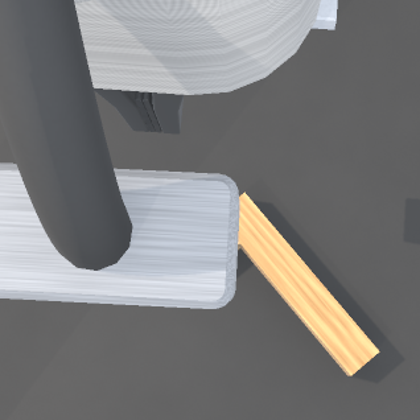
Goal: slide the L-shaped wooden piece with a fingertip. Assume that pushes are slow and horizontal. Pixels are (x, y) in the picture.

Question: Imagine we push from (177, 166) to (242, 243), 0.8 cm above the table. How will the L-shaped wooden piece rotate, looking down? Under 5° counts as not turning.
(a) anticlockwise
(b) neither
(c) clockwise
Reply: b
